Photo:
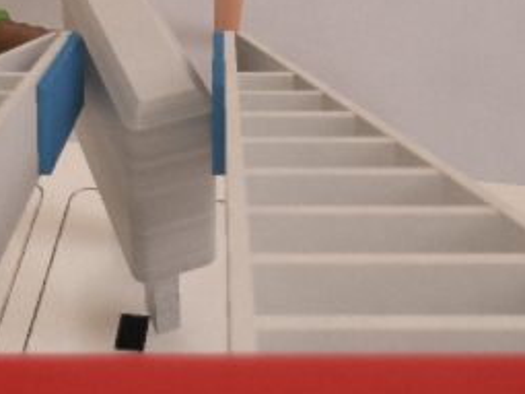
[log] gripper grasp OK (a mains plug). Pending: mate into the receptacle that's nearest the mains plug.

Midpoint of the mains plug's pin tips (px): (142, 270)
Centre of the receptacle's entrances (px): (142, 279)
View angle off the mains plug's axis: 43°
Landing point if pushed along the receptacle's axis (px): (142, 280)
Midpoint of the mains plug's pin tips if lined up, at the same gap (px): (142, 269)
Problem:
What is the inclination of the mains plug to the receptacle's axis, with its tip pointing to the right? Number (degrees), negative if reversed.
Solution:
3
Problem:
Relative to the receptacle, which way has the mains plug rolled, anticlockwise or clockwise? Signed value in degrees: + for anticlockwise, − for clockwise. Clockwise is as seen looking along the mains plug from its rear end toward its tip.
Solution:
26
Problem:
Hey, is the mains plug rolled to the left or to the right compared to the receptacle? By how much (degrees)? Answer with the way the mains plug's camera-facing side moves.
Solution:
Right, 26°
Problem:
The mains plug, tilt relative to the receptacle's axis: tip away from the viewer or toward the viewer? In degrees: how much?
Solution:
0°
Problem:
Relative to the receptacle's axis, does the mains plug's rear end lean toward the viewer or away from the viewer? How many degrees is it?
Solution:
0°
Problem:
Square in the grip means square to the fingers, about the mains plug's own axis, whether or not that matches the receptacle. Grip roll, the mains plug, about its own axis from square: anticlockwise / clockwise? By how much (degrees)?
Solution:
Anticlockwise, 22°
